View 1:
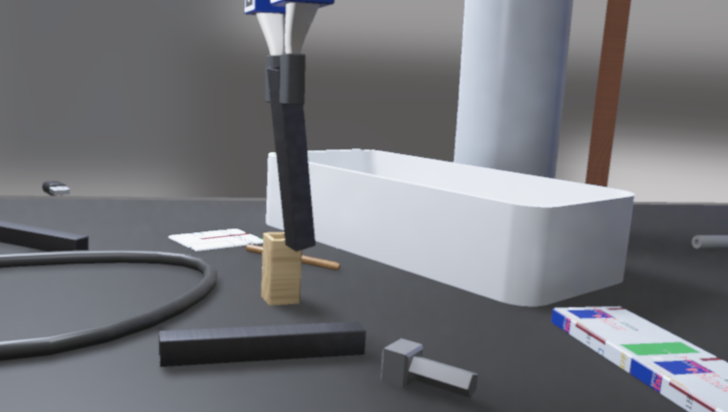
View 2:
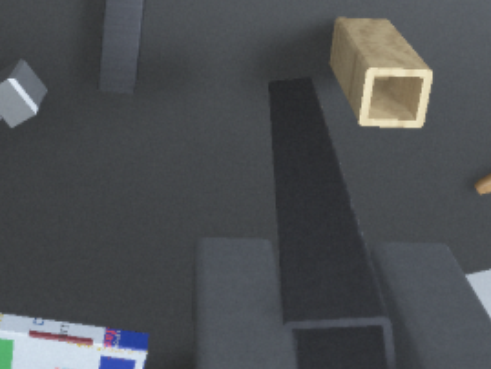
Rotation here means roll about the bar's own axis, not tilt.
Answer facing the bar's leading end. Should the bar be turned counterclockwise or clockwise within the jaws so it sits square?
Counterclockwise

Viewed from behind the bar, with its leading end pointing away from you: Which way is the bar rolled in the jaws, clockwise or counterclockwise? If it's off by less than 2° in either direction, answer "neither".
Counterclockwise

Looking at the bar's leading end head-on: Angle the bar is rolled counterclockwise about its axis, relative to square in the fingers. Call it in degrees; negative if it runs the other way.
-11
